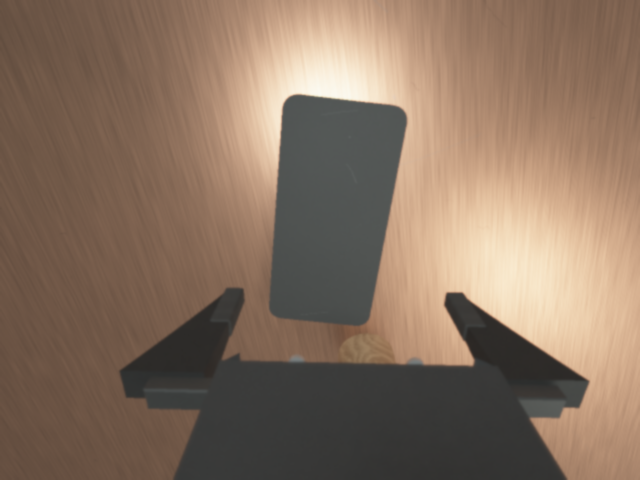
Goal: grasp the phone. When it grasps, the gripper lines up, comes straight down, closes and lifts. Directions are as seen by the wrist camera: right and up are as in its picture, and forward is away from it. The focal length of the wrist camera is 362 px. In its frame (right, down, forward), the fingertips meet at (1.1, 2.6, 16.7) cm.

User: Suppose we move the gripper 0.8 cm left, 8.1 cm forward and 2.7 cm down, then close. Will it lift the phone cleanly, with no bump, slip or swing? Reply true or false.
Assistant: false

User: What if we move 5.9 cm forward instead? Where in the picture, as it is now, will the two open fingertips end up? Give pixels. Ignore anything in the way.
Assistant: (264, 280) and (411, 283)

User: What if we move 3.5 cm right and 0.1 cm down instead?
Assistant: (321, 296) and (521, 300)

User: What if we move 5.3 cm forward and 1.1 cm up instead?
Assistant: (262, 264) and (414, 267)

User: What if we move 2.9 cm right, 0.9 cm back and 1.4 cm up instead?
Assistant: (306, 265) and (517, 269)

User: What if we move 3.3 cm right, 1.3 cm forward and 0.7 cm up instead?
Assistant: (316, 276) and (502, 280)

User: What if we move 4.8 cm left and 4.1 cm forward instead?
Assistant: (176, 284) and (336, 287)

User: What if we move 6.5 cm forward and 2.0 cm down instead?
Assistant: (265, 311) and (409, 314)
